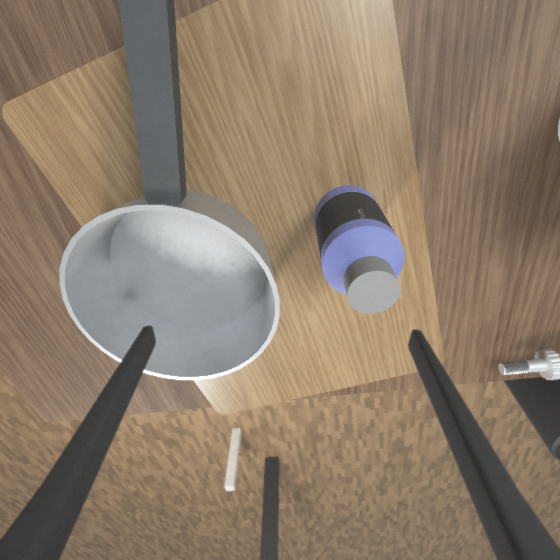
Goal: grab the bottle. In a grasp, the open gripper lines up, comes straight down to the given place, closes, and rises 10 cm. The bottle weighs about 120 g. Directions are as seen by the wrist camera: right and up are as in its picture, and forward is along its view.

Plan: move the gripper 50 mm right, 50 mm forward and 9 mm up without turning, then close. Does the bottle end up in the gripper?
No.

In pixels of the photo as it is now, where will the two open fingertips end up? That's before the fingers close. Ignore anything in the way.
[285, 301] and [470, 303]

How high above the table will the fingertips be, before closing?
111 mm
